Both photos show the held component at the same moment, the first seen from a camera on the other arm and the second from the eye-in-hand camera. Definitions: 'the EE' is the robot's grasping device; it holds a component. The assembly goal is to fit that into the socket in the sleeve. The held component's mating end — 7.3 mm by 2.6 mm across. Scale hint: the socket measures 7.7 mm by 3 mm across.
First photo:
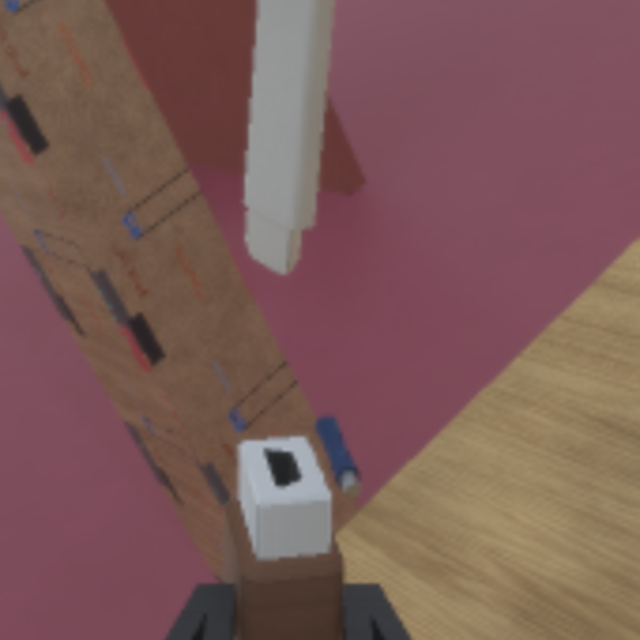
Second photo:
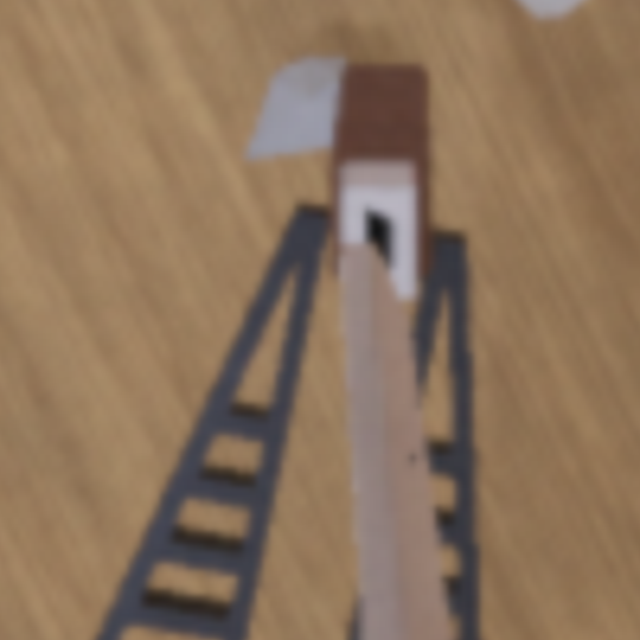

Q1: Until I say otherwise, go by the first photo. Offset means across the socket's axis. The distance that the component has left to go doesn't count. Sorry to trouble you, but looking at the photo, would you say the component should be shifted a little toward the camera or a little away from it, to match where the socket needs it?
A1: toward
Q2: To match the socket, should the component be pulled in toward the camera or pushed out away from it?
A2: Pulled in
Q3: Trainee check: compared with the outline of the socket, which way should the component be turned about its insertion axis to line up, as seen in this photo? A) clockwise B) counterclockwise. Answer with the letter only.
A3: A
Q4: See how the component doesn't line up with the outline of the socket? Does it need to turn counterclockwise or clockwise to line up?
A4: clockwise
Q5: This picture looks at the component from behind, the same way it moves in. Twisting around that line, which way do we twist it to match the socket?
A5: Clockwise.
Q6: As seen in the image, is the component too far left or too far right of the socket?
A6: Too far left
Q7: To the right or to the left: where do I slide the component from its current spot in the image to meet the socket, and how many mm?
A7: To the right, 1 mm
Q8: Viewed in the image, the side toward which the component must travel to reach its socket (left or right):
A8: Right
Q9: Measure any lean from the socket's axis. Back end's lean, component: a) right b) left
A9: a
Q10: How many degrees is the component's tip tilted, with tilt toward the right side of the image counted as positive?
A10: -4°
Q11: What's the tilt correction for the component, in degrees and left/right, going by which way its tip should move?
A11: 4° right
